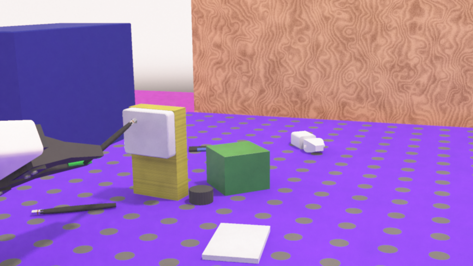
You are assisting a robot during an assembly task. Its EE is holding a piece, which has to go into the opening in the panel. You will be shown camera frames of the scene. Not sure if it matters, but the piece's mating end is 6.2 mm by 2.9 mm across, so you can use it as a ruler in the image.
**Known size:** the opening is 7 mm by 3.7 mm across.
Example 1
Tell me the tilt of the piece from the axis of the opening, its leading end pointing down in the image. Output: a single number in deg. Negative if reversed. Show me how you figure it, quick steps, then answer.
Leading end at (134, 120)
50 mm back along its center line: (104, 145)
If it were straight, that would be at (100, 130)
The difference has a component of 16.2 px down in the image
At about 1.1 px/mm, that's 16.2 / 1.1 = 14.7 mm
Its rear end leans asin(14.7 / 50) = 17° that way, so its leading end points up in the image
So: -17

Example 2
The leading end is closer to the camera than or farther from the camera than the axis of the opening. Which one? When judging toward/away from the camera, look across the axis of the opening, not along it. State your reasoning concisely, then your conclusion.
Leading end at (134, 120), opening at (134, 121)
Gap along the axis ≈ 5.8 mm
Pushed straight in, it lands at (137, 118)
Its miss has a component of 4.4 px closer to the camera
Scale that way ≈ 0.79 px/mm
Offset = 4.4 / 0.79 = 5.6 mm
So: closer

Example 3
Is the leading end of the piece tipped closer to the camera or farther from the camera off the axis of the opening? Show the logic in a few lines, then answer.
Leading end at (134, 120)
50 mm back along its center line: (104, 145)
If it were straight, that would be at (100, 130)
The difference has a component of 2.8 px farther from the camera
At about 0.83 px/mm, that's 2.8 / 0.83 = 3.4 mm
Its rear end leans asin(3.4 / 50) = 4° that way, so its leading end points closer to the camera
So: closer
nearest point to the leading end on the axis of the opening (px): (130, 122)
